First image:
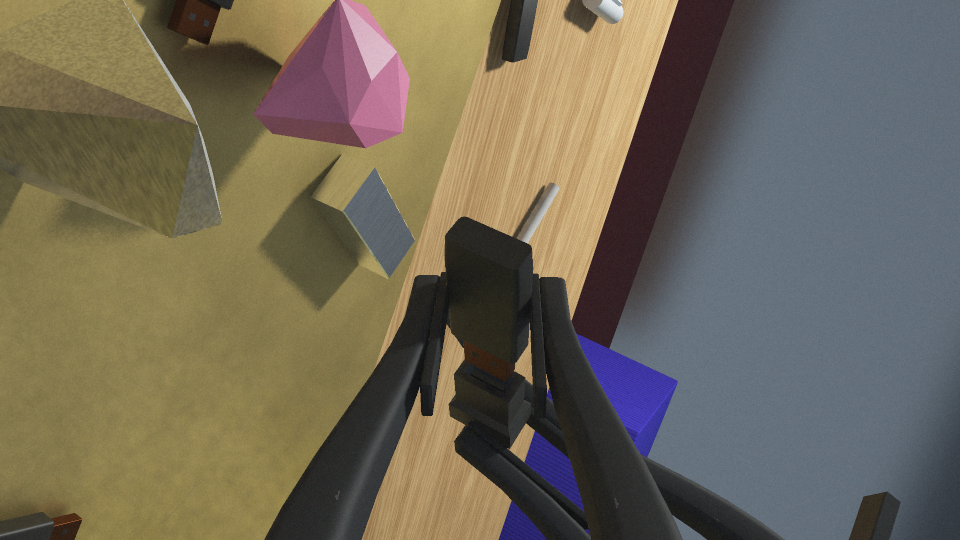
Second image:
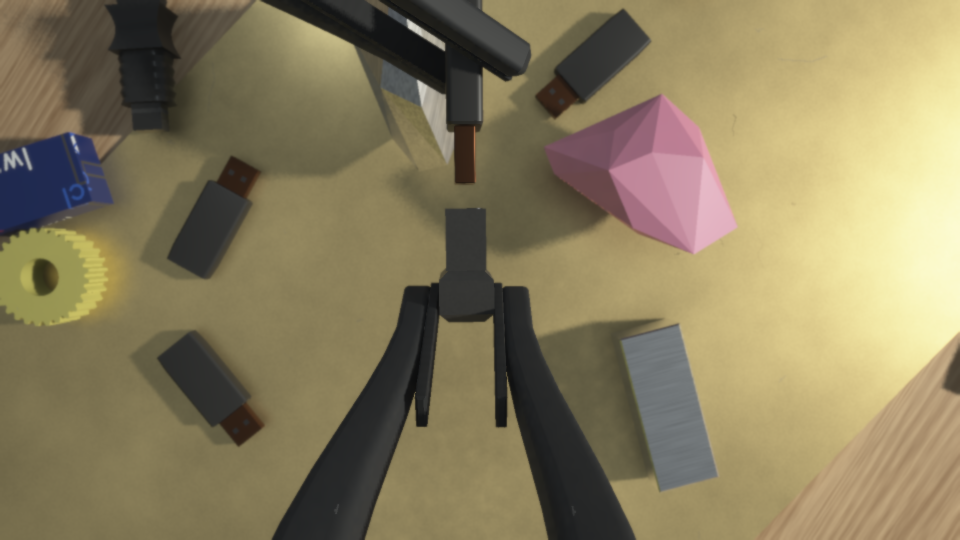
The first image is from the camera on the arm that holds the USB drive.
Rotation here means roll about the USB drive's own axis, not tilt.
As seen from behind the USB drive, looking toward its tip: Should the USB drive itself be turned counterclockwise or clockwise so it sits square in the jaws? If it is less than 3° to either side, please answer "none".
Counterclockwise

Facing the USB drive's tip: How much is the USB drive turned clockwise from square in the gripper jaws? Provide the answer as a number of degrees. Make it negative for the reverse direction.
-29

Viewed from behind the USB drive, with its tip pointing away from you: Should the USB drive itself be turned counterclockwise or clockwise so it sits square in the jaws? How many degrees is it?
29° counterclockwise

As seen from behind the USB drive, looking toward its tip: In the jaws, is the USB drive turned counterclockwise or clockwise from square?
Clockwise
